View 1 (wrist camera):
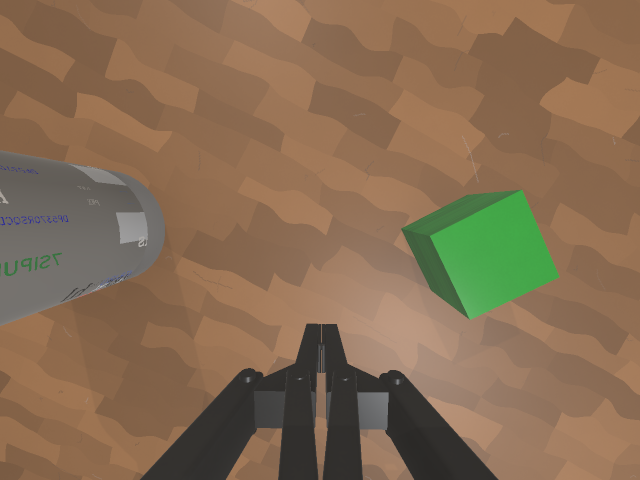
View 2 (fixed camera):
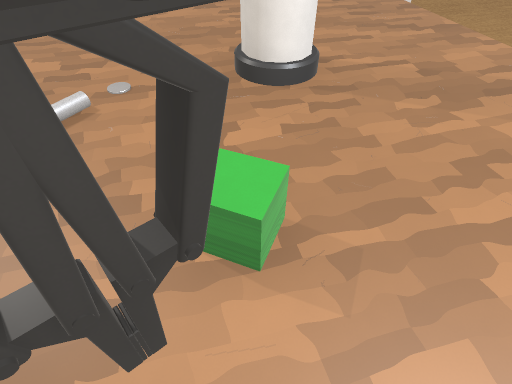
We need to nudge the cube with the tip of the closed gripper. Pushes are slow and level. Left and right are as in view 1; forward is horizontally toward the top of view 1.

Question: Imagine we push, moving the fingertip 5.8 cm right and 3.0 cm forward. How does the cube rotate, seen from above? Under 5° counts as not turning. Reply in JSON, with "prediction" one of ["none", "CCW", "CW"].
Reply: {"prediction": "none"}

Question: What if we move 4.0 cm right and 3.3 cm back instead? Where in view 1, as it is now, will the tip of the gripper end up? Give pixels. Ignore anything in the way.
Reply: (407, 404)

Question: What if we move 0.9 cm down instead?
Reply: (321, 327)

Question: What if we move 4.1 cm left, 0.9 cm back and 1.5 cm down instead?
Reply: (242, 337)

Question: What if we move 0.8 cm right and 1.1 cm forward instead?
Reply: (340, 312)
